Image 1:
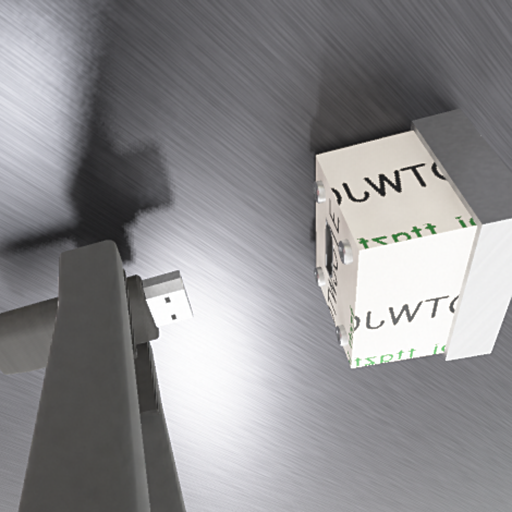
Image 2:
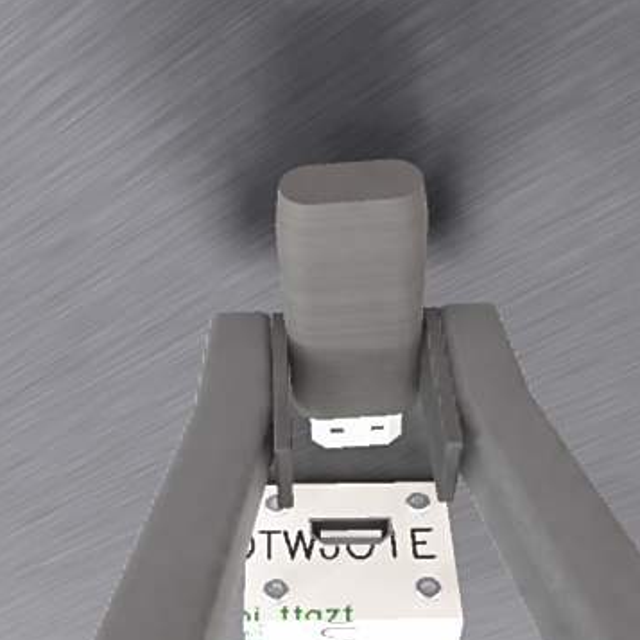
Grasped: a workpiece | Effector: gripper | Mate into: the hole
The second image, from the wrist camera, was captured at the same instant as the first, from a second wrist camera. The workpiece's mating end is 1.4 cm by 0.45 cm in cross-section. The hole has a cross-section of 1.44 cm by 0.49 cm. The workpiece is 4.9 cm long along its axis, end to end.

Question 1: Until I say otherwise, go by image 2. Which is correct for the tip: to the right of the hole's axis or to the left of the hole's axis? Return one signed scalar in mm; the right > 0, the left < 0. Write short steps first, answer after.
Tip at (356, 435), hole at (350, 531)
Gap along the axis ≈ 32.4 mm
Pushed straight in, it lands at (351, 550)
Its miss has a component of 1.4 px to the right
Scale that way ≈ 5.42 px/mm
Offset = 1.4 / 5.42 = 0.3 mm
Answer: +0.3

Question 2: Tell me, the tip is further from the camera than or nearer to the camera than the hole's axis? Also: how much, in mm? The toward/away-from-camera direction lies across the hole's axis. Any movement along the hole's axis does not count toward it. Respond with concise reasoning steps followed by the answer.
Image 2: tip at (356, 435), hole at (350, 531)
Image 1: tip at (187, 296), hole at (329, 252)
Let g be the gap along the axis, d the offset away from image 2's camera, and s the offset to the right in image 2
s ≈ 0.3 mm
In image 2 it looks 15.2 mm out along the axis: 0.58 g + 0.82 d = 15.2
In image 1 it looks 31.2 mm out along the axis: 0.98 g + 0.12 d - 0.15 s = 31.2
Solving: g = 32.4 mm, d = -4.4 mm
Answer: 4.4 mm nearer

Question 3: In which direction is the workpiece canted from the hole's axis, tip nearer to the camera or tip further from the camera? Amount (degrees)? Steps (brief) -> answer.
Tip at (356, 435)
30 mm back along its center line: (353, 297)
If it were straight, that would be at (362, 292)
The difference has a component of 5.5 px nearer to the camera
At about 4.8 px/mm, that's 5.5 / 4.8 = 1.1 mm
Its rear end leans asin(1.1 / 30) = 2° that way, so its tip points further from the camera
Answer: 2° further

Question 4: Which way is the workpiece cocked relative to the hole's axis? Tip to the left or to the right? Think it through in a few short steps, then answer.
Tip at (356, 435)
30 mm back along its center line: (353, 297)
If it were straight, that would be at (362, 292)
The difference has a component of 9.1 px to the left
At about 7.29 px/mm, that's 9.1 / 7.29 = 1.2 mm
Its rear end leans asin(1.2 / 30) = 2° that way, so its tip points to the right
Answer: right
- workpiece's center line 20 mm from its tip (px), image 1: (105, 318)
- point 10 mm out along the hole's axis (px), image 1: (283, 262)
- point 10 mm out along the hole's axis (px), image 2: (352, 498)
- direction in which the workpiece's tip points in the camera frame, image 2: [0.07, 0.67, 0.74]
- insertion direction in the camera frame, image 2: [0.02, 0.70, 0.71]
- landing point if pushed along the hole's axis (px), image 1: (334, 265)
